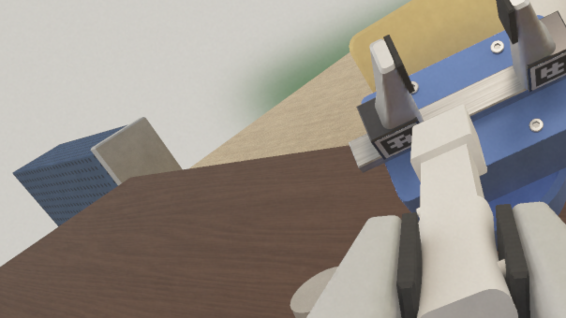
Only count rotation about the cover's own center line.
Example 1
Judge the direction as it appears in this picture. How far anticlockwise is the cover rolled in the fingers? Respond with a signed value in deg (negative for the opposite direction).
19

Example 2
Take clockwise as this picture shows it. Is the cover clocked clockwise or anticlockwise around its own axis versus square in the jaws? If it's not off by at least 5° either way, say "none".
anticlockwise

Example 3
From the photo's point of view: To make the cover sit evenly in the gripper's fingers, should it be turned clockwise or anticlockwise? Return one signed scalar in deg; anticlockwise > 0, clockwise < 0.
-19

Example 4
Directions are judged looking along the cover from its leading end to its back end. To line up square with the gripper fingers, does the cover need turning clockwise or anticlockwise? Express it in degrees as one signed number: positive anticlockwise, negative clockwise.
19
